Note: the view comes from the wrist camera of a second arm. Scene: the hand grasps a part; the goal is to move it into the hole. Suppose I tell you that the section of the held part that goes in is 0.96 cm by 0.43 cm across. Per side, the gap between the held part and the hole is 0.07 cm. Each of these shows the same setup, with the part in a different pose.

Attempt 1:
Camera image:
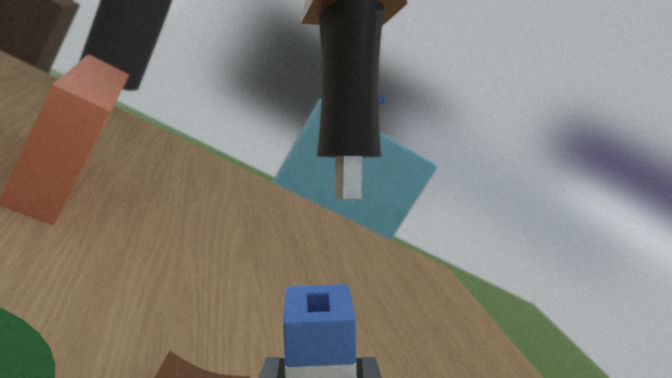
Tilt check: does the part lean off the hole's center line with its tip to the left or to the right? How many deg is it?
2° left
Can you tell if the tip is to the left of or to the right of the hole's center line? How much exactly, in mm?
7.6 mm right
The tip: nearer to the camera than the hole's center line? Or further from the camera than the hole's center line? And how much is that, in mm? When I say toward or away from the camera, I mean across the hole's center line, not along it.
0.2 mm nearer
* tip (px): x=347, y=198
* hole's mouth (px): x=318, y=301

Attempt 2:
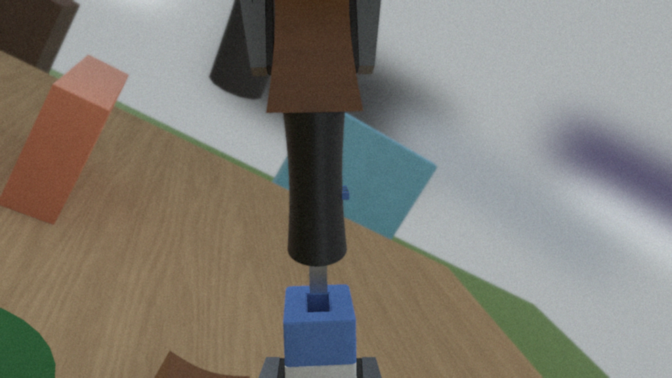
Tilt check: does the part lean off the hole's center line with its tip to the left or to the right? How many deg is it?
0°
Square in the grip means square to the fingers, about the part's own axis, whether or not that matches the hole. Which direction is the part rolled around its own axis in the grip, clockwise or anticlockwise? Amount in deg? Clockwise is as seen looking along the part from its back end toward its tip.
0°
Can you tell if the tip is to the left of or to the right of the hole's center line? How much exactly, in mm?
0.0 mm
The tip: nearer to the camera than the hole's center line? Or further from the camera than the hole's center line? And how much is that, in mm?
0.0 mm
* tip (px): x=318, y=286
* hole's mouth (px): x=318, y=301

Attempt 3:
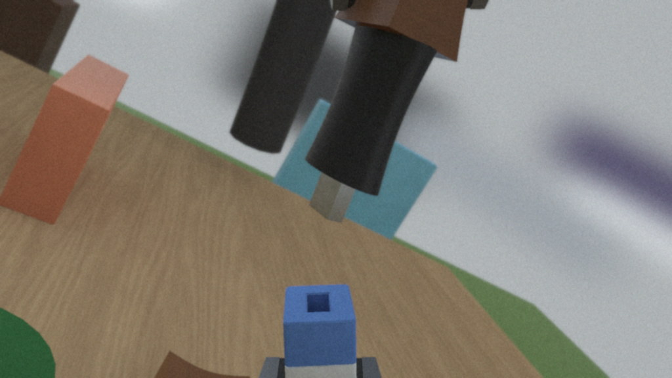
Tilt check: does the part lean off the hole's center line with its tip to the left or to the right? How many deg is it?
22° left
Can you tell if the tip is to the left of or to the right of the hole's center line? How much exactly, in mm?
2.1 mm right
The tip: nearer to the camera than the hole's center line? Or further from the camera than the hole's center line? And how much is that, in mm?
0.5 mm nearer
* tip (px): x=324, y=214
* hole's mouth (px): x=318, y=301

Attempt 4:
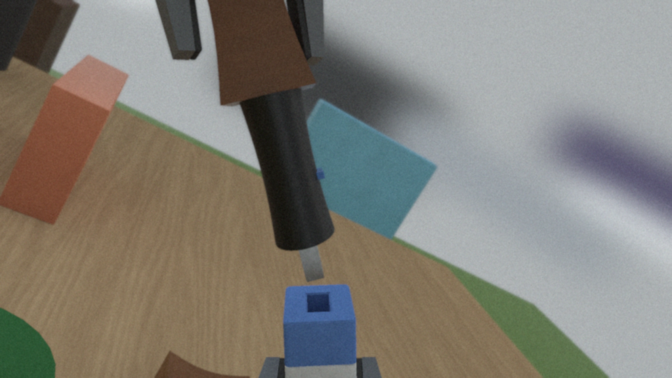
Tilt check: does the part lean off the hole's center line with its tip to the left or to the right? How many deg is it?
12° right
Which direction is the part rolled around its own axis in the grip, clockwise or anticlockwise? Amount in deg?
27° clockwise
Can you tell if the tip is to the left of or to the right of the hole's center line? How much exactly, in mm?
0.7 mm left
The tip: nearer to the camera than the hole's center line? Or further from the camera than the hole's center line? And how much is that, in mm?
2.6 mm nearer
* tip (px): x=314, y=274
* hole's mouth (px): x=318, y=301

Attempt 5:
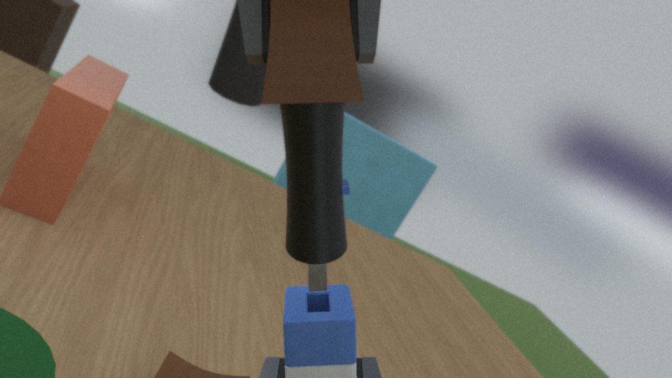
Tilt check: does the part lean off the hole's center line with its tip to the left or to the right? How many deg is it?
0°
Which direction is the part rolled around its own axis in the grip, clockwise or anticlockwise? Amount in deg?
0°
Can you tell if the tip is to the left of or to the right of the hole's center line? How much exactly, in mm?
0.1 mm left
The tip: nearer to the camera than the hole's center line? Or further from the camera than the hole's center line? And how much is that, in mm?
4.3 mm nearer
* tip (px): x=317, y=283
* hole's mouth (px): x=318, y=301

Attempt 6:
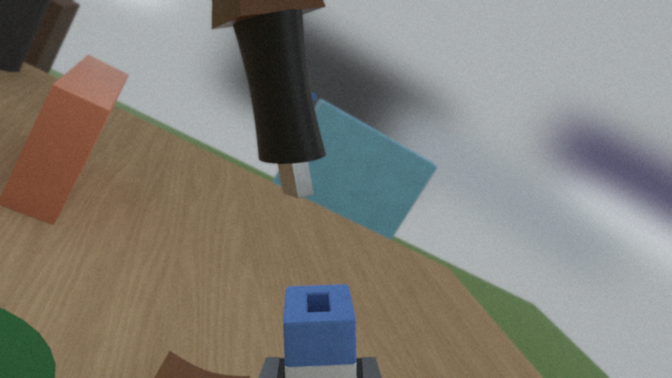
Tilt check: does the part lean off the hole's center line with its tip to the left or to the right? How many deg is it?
8° right
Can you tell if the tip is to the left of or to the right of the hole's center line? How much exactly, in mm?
4.5 mm left
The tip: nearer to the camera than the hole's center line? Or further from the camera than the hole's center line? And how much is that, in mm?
9.4 mm further
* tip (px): x=297, y=194
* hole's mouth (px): x=318, y=301

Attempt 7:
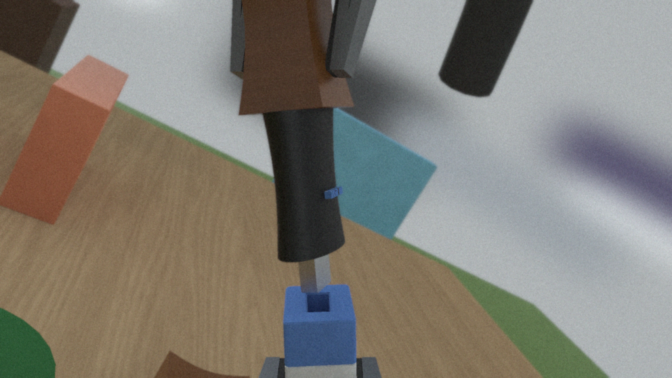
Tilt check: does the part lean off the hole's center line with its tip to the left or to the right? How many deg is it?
4° right
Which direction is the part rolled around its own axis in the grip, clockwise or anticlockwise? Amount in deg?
6° anticlockwise
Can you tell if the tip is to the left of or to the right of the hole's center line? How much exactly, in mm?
0.4 mm left
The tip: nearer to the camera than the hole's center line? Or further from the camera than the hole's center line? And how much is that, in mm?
0.3 mm further
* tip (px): x=316, y=287
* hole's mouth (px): x=318, y=301

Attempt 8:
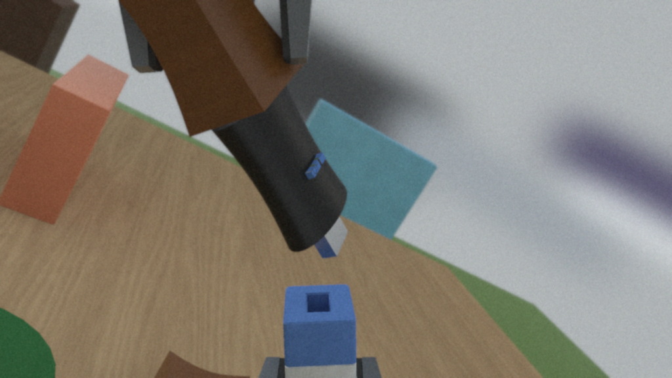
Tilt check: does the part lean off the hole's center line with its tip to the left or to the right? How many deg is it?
26° right
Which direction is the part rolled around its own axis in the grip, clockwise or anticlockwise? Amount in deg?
24° clockwise
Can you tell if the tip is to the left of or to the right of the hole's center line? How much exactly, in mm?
4.7 mm right
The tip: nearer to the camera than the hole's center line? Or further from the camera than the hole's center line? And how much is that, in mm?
6.0 mm further
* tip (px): x=335, y=245
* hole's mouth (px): x=318, y=301
